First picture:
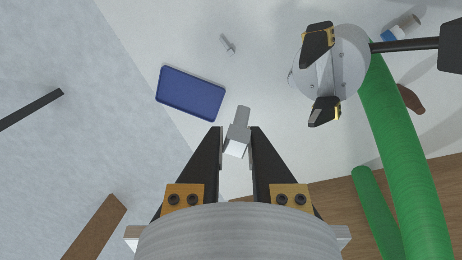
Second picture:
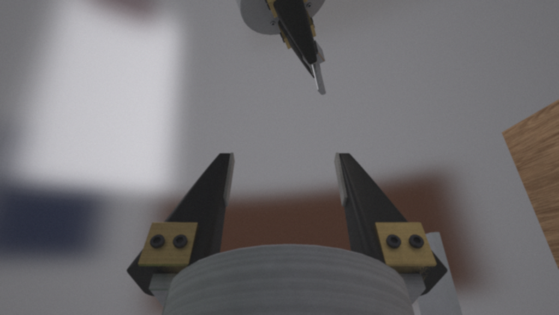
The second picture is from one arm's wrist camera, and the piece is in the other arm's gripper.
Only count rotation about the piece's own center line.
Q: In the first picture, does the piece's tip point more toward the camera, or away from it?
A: away
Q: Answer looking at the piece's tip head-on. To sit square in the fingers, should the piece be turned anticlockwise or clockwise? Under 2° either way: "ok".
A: clockwise
